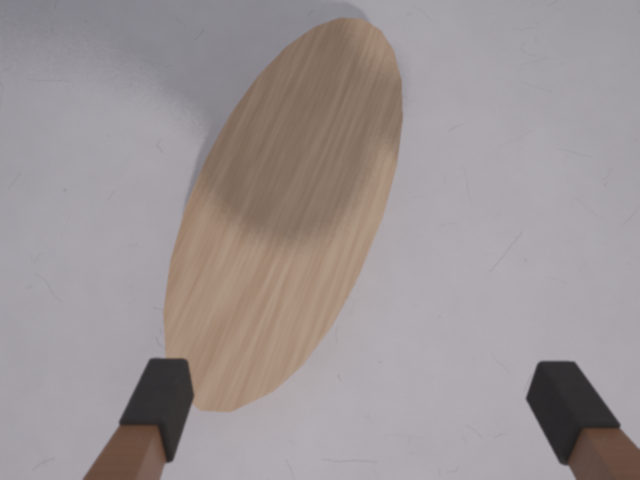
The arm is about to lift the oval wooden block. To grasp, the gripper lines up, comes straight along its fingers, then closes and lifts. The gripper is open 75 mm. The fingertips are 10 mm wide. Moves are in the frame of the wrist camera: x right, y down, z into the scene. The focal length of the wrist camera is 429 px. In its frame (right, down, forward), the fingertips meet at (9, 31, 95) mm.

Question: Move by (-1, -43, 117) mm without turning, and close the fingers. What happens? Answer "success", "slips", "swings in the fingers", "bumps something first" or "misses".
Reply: bumps something first

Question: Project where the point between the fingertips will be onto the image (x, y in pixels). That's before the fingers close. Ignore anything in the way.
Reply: (335, 215)
